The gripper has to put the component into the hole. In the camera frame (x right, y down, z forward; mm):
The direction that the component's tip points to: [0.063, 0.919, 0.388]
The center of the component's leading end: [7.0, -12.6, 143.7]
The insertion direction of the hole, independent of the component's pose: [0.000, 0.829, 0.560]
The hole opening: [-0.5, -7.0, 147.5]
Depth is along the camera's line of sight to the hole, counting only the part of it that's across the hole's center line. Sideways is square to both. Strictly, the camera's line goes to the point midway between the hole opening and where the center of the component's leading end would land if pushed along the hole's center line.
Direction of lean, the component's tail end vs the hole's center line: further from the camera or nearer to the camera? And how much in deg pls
Further, 11 deg
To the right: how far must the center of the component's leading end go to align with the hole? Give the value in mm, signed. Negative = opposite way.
-8
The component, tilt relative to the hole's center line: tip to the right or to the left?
Right
